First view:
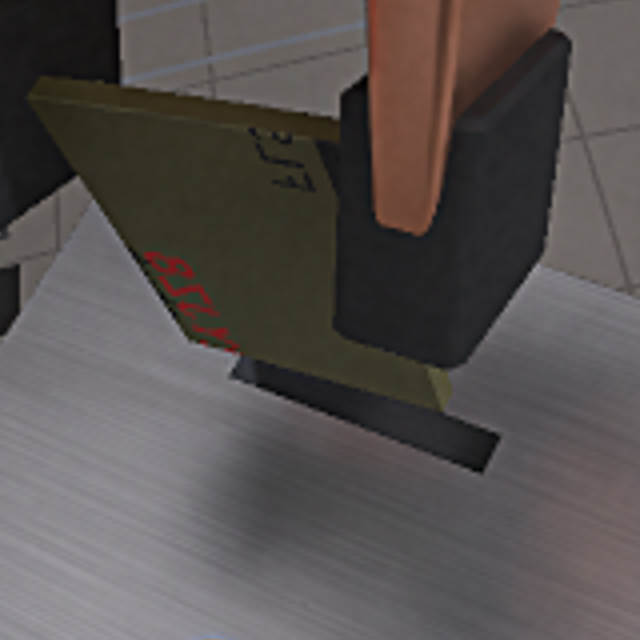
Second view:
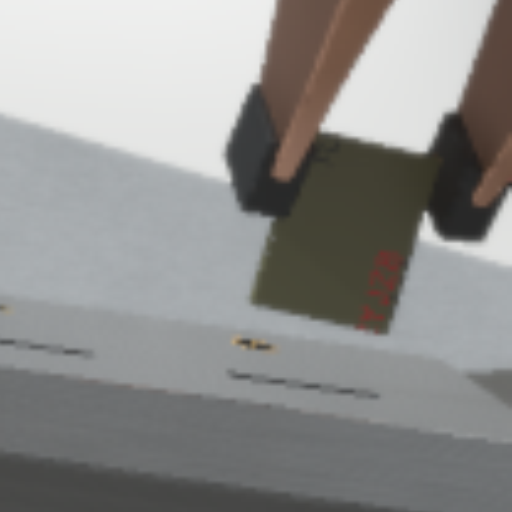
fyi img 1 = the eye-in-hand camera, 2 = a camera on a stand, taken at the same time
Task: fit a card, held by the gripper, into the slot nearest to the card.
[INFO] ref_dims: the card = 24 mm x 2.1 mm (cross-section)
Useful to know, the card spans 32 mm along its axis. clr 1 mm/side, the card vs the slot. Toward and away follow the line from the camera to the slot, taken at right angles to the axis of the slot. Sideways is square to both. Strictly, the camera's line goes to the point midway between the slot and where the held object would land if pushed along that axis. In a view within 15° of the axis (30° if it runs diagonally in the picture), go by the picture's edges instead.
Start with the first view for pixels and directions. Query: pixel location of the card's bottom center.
[315, 365]
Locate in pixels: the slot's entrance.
[360, 404]
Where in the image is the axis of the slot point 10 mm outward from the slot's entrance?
[342, 350]
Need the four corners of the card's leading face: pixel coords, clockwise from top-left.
[200, 322], [453, 391], [443, 413], [189, 342]
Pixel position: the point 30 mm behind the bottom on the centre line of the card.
[188, 125]
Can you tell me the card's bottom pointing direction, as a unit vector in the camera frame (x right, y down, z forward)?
[0.33, 0.42, 0.84]
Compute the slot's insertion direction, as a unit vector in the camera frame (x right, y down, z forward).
[0.26, 0.39, 0.89]
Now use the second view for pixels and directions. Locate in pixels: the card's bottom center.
[317, 319]
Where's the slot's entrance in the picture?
[303, 385]
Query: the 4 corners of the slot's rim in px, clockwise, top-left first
[224, 371], [376, 393], [384, 399], [231, 377]
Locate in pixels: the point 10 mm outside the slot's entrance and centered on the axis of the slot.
[315, 329]
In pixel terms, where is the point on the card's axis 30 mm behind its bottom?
[367, 152]
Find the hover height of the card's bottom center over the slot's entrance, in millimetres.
11.2 mm
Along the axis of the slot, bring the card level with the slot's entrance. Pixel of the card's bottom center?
[304, 382]
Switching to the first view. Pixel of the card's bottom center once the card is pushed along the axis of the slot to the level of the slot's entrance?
[338, 424]
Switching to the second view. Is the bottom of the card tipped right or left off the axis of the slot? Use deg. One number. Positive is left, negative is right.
5.0
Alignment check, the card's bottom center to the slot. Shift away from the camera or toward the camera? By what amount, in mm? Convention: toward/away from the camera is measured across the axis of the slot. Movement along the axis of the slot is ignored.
toward, 2.8 mm
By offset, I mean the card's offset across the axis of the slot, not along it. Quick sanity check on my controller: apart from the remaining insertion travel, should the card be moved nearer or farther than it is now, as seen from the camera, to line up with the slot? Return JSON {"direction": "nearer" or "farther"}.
{"direction": "nearer"}
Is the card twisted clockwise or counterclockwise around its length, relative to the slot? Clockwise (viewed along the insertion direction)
counterclockwise
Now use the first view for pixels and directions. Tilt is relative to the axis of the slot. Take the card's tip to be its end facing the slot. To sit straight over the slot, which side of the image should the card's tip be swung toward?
Left
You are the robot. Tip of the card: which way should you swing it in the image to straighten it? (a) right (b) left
b
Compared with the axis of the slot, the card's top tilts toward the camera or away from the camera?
away
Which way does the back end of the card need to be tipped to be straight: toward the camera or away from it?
The back end needs to be tipped toward the camera.
